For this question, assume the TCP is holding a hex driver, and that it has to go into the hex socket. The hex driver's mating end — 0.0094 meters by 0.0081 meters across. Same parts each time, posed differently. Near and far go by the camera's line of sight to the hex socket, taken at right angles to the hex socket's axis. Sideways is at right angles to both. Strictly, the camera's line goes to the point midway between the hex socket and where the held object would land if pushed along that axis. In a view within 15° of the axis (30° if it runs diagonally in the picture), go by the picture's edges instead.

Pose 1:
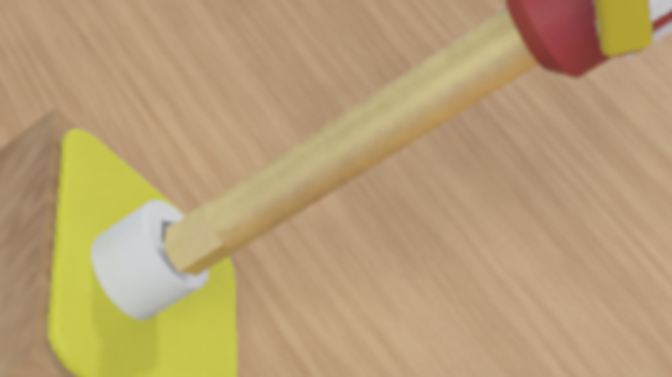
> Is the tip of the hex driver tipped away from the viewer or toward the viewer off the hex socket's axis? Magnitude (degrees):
0°
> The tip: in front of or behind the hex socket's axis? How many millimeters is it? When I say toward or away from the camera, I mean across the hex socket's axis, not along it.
In front, 5 mm

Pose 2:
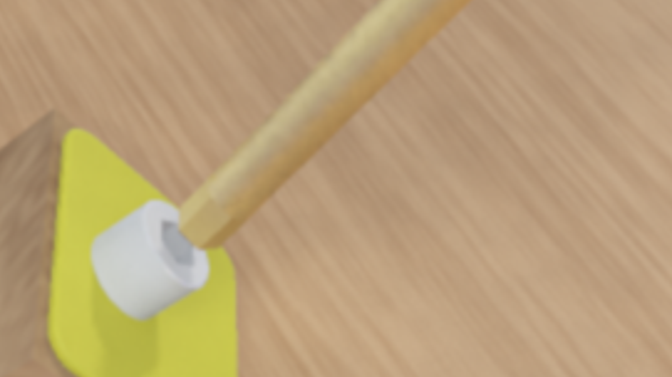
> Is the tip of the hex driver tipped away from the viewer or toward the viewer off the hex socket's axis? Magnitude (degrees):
Away, 10°
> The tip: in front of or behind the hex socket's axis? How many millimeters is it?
0 mm

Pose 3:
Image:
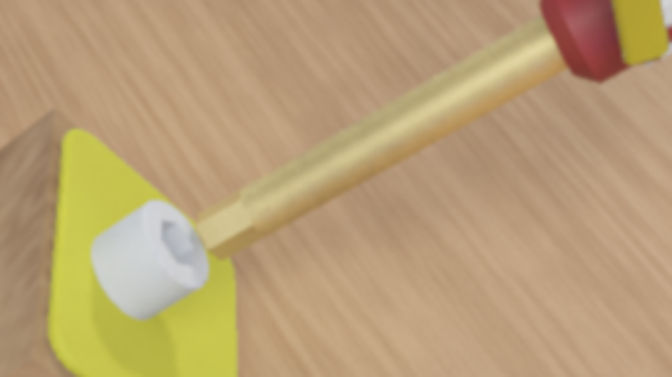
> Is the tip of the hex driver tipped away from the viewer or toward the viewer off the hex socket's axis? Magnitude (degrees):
Toward, 7°
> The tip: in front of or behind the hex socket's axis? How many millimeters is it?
Behind, 9 mm

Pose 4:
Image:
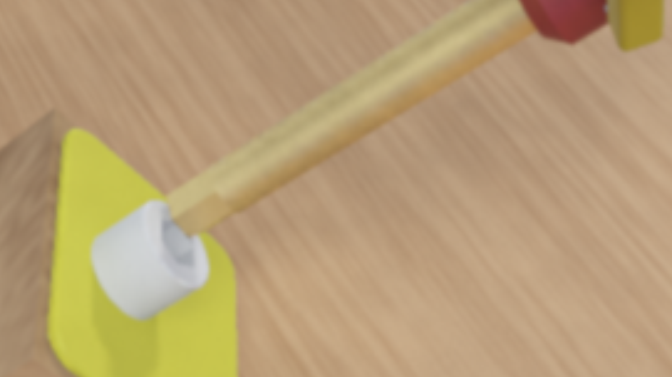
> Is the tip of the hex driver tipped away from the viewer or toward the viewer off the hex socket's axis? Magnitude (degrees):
Toward, 3°
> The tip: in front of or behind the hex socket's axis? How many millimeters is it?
Behind, 4 mm

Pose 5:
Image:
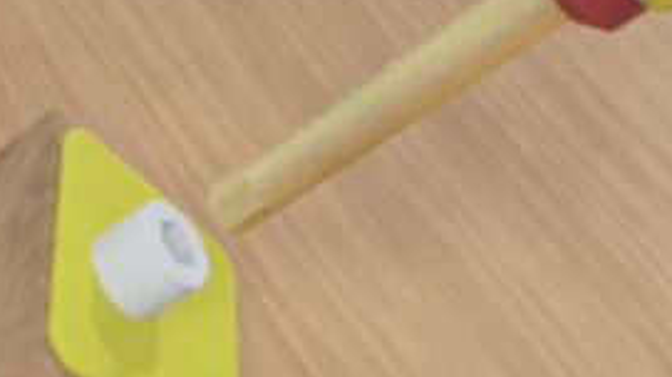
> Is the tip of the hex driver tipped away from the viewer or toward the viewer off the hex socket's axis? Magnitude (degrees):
Away, 9°
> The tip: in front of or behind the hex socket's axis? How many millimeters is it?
0 mm

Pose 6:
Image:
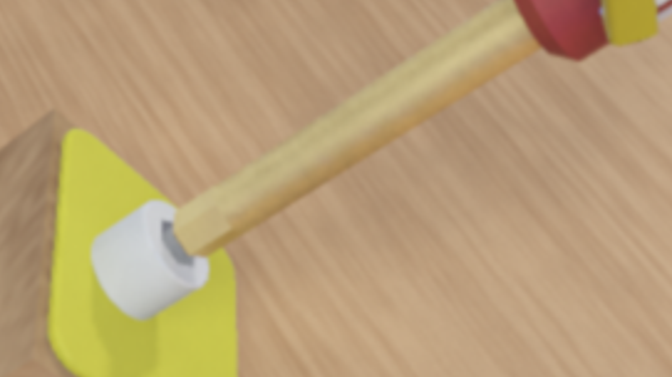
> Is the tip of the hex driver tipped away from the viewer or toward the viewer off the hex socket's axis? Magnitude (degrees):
0°
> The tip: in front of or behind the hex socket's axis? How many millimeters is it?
0 mm

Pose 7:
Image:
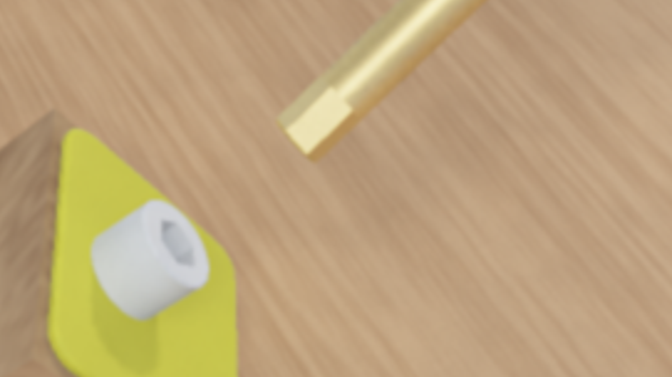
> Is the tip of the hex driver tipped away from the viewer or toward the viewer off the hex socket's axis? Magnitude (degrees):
Toward, 18°
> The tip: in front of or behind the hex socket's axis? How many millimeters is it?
In front, 3 mm

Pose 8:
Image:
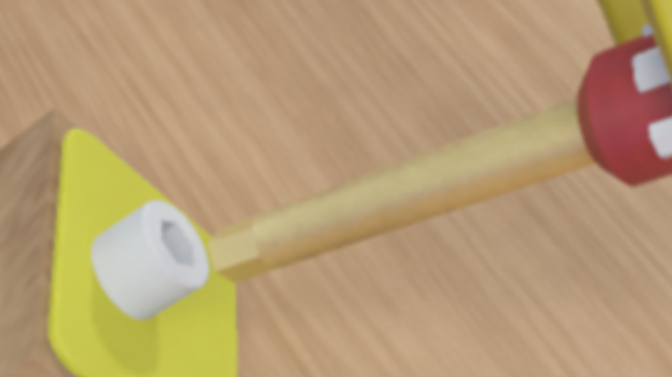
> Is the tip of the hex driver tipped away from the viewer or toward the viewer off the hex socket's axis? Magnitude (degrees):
Away, 11°
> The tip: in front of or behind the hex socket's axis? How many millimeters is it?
In front, 4 mm
